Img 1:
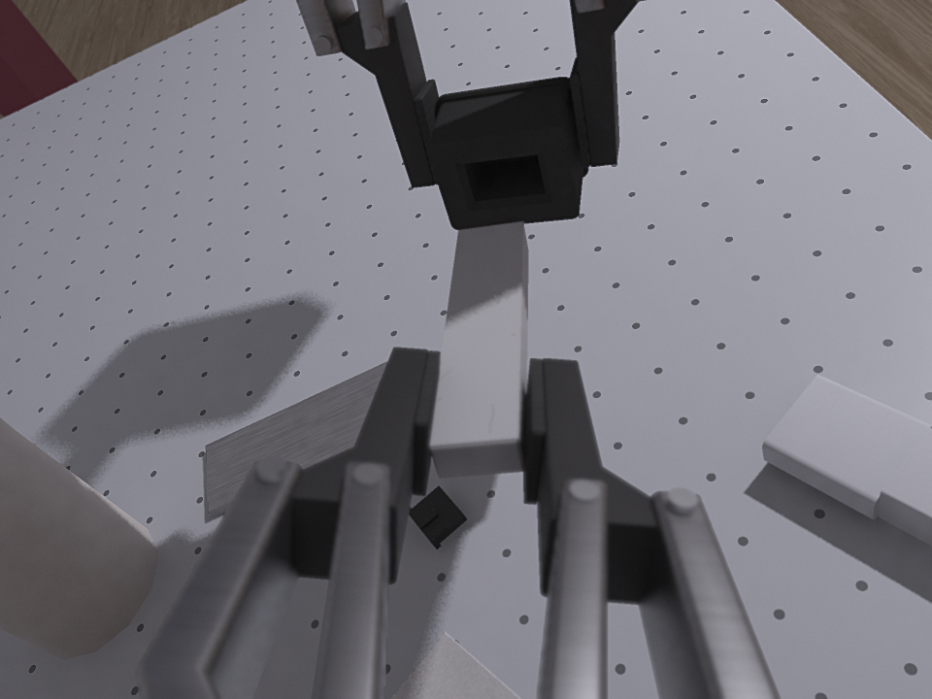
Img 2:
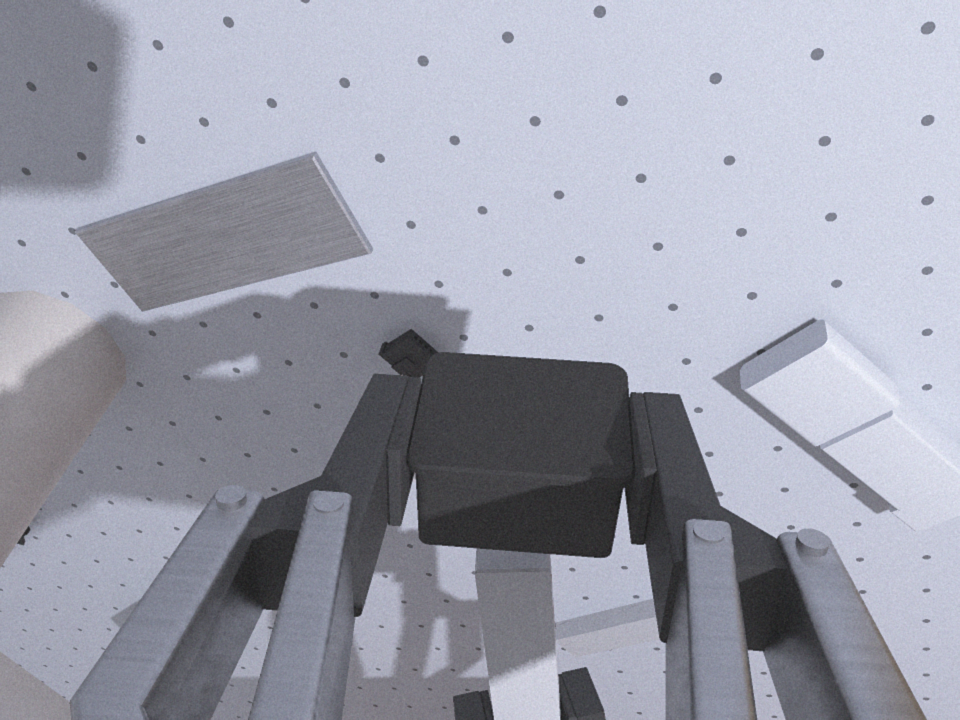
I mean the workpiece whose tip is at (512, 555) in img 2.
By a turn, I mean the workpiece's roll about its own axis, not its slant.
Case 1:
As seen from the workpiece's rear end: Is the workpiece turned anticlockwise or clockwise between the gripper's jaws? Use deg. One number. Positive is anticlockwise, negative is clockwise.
14

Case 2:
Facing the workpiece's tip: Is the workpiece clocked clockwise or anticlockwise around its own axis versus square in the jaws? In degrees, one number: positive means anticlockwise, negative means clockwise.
-14

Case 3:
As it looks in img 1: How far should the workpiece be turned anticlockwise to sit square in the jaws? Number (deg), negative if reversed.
-14

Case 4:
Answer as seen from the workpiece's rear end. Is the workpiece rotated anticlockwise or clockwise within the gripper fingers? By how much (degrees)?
14 degrees anticlockwise
